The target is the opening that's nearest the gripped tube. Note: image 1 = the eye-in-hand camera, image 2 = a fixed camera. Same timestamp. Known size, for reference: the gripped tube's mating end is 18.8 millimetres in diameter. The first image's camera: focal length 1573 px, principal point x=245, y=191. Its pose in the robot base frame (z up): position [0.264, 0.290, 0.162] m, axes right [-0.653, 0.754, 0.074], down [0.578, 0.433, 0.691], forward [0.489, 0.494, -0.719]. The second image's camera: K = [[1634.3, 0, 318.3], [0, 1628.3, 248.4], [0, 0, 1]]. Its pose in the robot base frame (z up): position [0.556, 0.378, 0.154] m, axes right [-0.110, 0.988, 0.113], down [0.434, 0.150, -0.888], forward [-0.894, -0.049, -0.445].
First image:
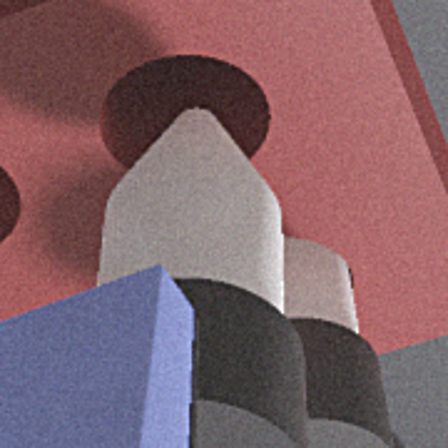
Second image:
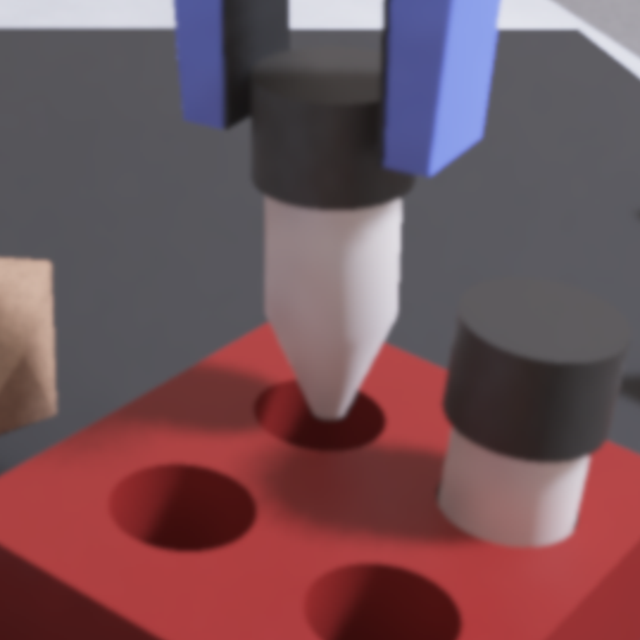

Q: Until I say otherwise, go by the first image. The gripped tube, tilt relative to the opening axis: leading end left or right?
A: Right
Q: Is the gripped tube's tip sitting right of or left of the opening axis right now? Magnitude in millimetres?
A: Right, 1.3 mm
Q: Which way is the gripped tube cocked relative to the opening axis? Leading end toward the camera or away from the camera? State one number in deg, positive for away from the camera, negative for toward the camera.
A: +4
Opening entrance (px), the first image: x=185, y=121
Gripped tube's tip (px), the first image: x=197, y=125
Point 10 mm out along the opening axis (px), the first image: x=189, y=181
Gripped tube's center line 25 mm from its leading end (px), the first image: x=191, y=274
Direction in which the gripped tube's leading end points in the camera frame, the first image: [0.00, -0.64, 0.77]
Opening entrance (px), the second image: x=320, y=413
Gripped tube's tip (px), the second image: x=328, y=410
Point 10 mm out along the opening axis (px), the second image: x=327, y=355
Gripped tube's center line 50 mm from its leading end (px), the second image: x=335, y=90
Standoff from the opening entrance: 0.4 mm
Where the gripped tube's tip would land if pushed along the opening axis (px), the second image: x=328, y=412
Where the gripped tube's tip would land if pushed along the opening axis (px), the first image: x=196, y=122
